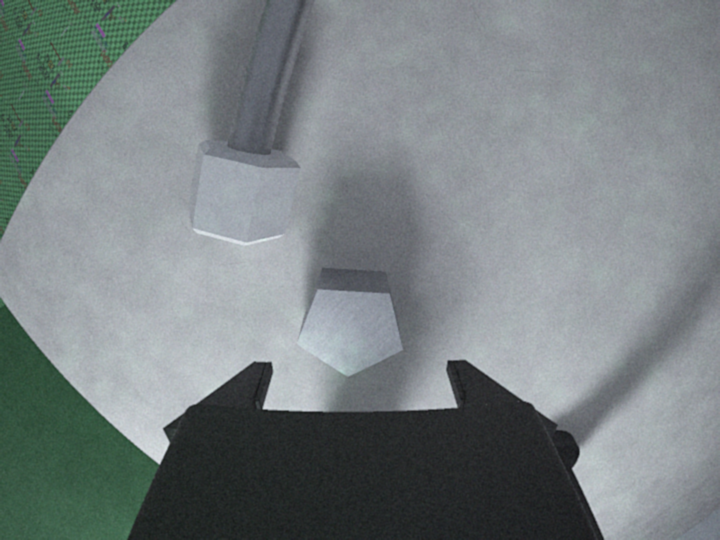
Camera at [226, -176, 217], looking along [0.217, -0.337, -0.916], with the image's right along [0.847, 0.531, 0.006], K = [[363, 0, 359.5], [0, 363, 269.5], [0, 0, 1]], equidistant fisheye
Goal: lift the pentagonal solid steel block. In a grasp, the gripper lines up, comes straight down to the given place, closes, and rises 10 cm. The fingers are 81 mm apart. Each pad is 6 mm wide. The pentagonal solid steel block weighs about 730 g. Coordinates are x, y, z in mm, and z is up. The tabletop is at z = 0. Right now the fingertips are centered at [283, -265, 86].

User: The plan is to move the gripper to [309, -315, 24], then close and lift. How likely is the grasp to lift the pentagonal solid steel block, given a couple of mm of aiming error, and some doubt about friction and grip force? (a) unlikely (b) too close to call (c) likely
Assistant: a

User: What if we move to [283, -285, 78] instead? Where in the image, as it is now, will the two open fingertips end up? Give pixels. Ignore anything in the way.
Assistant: [260, 381] and [418, 381]

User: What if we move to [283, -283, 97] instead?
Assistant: [254, 403] and [427, 404]
